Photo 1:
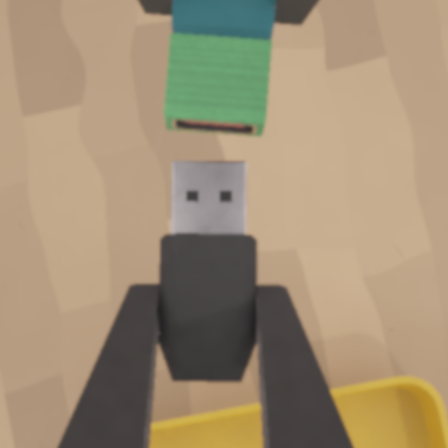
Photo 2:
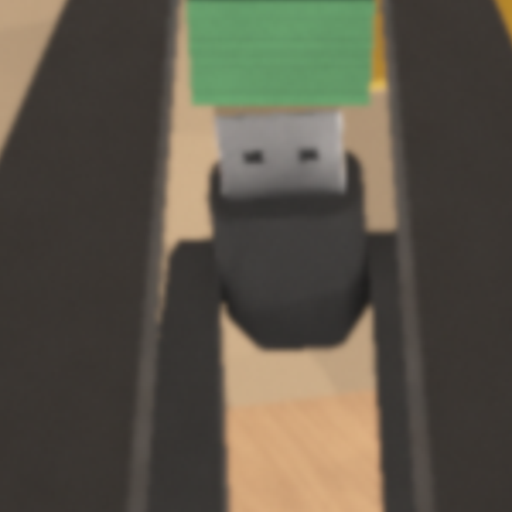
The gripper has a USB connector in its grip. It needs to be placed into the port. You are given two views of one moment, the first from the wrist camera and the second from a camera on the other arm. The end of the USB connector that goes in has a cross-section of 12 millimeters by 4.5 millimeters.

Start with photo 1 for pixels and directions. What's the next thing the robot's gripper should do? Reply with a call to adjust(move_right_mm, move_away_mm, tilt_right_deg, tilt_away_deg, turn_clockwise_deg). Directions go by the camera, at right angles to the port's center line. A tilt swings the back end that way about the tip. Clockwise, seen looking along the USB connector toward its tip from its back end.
adjust(0.3, -2.6, -4, -1, 0)
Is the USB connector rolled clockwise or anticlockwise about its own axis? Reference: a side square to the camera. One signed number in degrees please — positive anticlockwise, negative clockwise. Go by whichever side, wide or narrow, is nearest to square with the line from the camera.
0
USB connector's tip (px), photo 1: (209, 164)
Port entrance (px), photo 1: (214, 126)
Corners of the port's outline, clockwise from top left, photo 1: (175, 119), (253, 125), (252, 134), (176, 128)
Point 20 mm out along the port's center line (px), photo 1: (204, 250)
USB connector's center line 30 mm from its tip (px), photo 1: (207, 348)
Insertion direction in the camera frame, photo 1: [0.08, -1.00, 0.03]
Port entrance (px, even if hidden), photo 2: (280, 75)
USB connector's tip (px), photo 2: (276, 97)
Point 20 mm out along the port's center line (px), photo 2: (280, 220)
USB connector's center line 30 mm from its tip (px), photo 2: (296, 293)
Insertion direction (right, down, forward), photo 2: [0.00, -0.76, -0.65]
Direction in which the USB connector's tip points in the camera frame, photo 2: [-0.07, -0.75, -0.66]
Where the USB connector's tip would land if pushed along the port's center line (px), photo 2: (276, 56)
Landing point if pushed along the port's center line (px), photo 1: (212, 131)
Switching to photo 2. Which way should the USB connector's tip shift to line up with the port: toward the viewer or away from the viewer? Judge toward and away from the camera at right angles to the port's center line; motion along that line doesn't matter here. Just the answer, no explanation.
Toward
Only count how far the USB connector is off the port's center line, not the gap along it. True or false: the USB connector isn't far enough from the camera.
False
